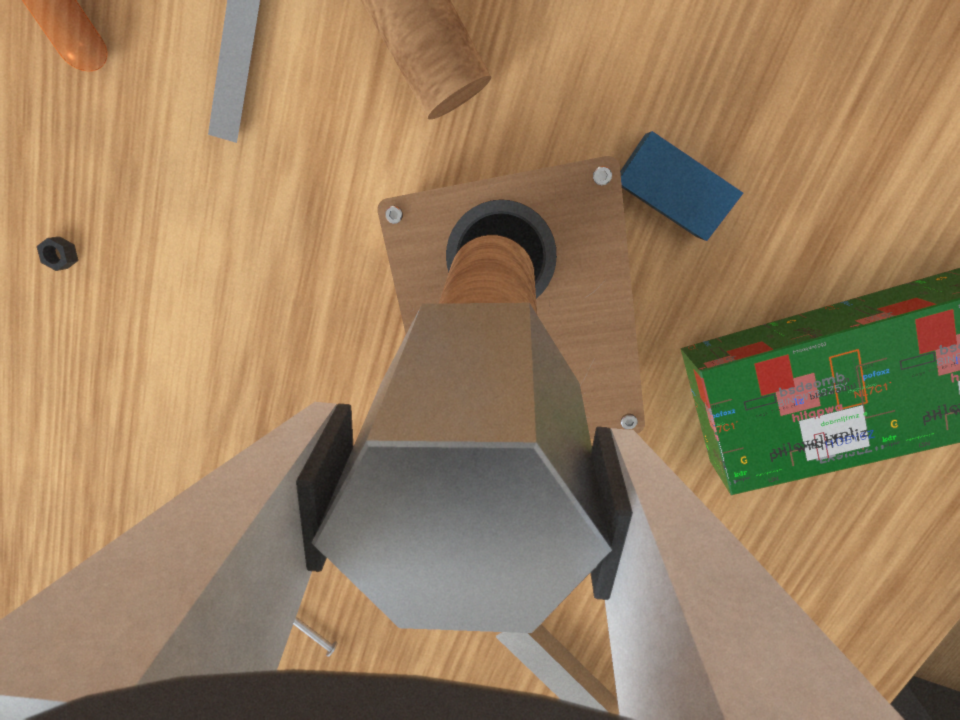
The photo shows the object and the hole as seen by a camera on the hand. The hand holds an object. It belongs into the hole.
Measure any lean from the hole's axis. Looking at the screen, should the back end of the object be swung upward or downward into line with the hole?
upward
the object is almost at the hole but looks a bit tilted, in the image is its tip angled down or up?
its tip is angled up.
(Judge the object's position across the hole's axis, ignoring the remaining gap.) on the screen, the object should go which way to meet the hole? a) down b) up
b
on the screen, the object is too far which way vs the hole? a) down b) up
a
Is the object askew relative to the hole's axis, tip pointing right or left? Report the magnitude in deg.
Left, 2°
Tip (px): (492, 276)
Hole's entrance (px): (500, 257)
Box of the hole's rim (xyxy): [458, 213, 543, 299]
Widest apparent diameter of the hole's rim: 85 px
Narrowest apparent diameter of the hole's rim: 84 px
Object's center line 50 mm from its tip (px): (482, 351)
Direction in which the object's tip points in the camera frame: [0.07, -0.47, 0.88]
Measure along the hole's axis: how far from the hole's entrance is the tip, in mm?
Can't tell exactly when looking along the axis: probably 0 to 18 mm. A look from the side would help.
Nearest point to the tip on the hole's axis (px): (498, 261)
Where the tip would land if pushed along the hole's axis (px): (494, 271)
